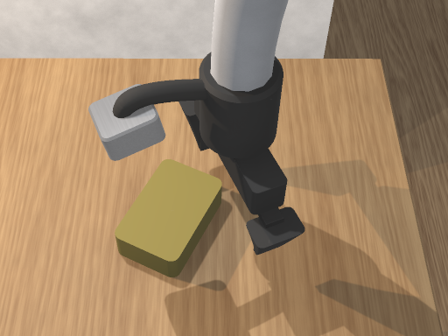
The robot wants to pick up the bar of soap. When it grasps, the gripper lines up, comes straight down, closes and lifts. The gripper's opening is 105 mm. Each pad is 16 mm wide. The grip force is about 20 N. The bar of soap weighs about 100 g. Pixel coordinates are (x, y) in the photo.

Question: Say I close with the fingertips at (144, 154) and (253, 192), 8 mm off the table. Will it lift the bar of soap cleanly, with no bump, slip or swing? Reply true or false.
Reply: false
